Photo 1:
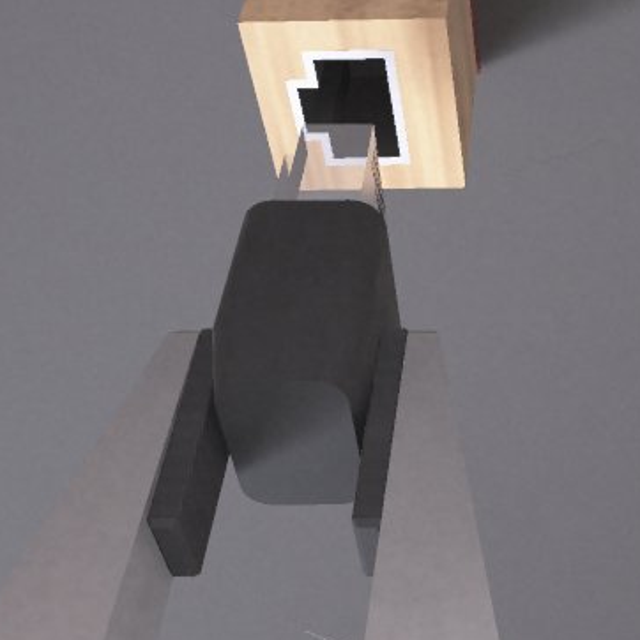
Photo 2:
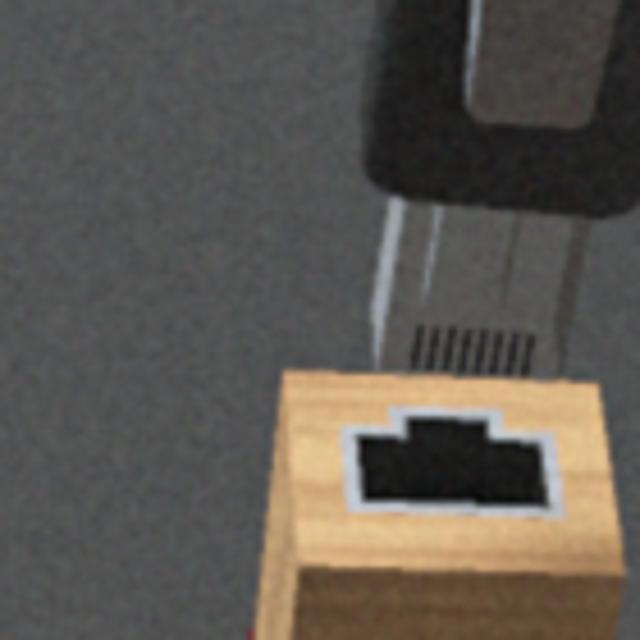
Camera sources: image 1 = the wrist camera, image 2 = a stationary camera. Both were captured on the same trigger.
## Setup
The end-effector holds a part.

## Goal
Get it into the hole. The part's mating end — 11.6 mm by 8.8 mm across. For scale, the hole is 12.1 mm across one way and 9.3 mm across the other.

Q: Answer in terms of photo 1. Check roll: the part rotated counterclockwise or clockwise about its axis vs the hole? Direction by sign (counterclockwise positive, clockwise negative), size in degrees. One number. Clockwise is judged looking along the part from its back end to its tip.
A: -1

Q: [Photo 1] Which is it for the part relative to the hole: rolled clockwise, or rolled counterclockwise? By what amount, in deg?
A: clockwise, 1°

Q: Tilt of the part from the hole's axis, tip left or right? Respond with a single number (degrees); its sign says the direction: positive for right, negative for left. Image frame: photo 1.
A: 0

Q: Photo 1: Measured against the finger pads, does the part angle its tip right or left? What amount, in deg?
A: left, 1°

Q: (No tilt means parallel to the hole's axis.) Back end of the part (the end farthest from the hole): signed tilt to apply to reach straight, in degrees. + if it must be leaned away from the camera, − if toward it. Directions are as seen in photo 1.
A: 2°

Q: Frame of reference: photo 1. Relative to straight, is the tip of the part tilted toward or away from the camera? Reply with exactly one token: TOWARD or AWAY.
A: AWAY
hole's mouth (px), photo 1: (358, 109)
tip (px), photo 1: (346, 173)
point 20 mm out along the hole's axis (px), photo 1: (331, 239)
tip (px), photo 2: (465, 347)
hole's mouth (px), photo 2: (452, 471)
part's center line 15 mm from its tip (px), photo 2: (500, 157)
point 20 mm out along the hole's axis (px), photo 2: (485, 220)
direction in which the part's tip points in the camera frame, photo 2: [-0.22, 0.79, 0.58]
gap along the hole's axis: 10 mm
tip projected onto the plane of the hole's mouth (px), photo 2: (448, 472)
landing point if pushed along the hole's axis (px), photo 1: (359, 111)

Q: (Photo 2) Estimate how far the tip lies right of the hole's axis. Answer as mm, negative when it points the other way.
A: 0
